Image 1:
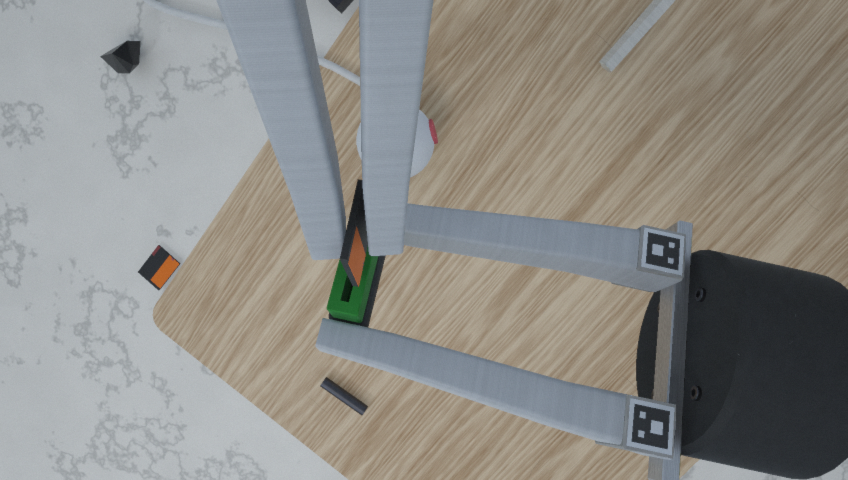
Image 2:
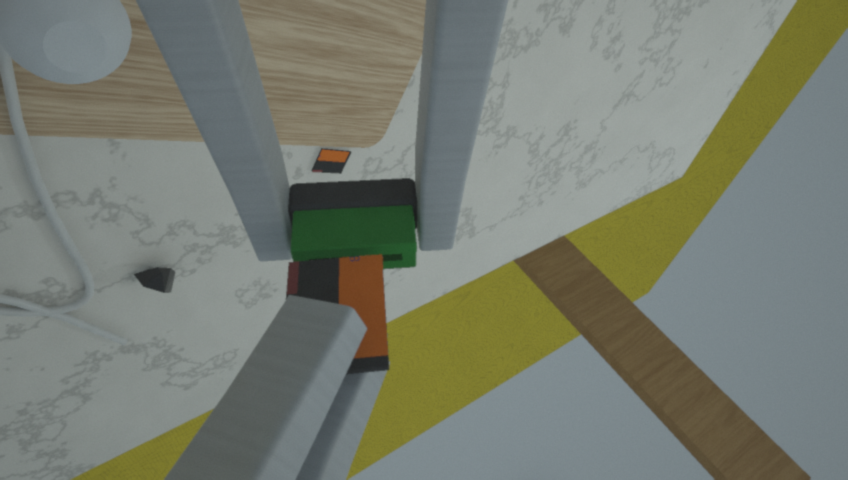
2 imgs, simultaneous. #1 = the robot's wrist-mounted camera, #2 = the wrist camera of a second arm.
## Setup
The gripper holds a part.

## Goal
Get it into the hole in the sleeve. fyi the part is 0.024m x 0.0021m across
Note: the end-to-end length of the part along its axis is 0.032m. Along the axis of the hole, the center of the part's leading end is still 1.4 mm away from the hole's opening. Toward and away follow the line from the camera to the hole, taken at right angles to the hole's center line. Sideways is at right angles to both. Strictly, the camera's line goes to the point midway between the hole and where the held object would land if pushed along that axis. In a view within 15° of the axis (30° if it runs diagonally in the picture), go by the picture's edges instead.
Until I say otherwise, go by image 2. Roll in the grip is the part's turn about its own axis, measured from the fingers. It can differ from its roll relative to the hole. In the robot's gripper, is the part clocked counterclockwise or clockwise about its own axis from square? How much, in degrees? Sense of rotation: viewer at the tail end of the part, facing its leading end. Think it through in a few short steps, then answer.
Across its leading end, its midline runs from [289, 264] to [382, 256]
Square in the fingers, that would run from [293, 271] to [379, 249]
So it's rolled about 15° clockwise
Answer: clockwise, 15°
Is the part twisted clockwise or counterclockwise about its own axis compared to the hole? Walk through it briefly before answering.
Across its leading end, its midline runs from [289, 264] to [382, 256]
Matched to the hole, that would run from [289, 263] to [382, 257]
So it's rolled about 2° counterclockwise
Answer: counterclockwise
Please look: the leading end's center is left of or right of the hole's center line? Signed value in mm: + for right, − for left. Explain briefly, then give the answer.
Leading end at [336, 260], hole at [355, 259]
Gap along the axis ≈ 1.4 mm
Pushed straight in, it lands at [336, 255]
Its miss has a component of 19.4 px left
Scale that way ≈ 3.84 px/mm
Offset = 19.4 / 3.84 = 5.1 mm
Answer: -5.1
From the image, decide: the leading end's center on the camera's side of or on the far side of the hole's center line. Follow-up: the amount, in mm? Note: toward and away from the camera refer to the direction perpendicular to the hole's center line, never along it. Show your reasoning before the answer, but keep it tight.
Image 2: leading end at [336, 260], hole at [355, 259]
Image 1: leading end at [363, 251], hole at [353, 265]
Let g be the gap along the axis, d the offset away from image 2's camera, and s the offset to the right in image 2
s ≈ -5.0 mm
In image 2 it looks 0.0 mm out along the axis: 0.79 g + 0.62 d + 0.01 s = 0.0
In image 1 it looks 4.6 mm across the axis (right is positive): -0.77 d - 0.64 s = 4.6
Solving: g = 1.5 mm, d = -1.8 mm
Answer: camera's side, 1.8 mm
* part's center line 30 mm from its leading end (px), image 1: [353, 220]
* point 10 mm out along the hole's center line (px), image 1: [350, 257]
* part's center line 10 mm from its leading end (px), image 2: [335, 291]
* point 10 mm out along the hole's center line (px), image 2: [356, 290]
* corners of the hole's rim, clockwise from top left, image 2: [307, 259], [402, 253], [402, 260], [308, 265]
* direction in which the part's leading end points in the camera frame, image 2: [-0.10, -0.76, 0.64]
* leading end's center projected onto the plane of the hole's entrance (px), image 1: [363, 252]
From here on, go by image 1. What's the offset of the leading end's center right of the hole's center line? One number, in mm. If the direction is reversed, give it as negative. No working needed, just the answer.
+4.4
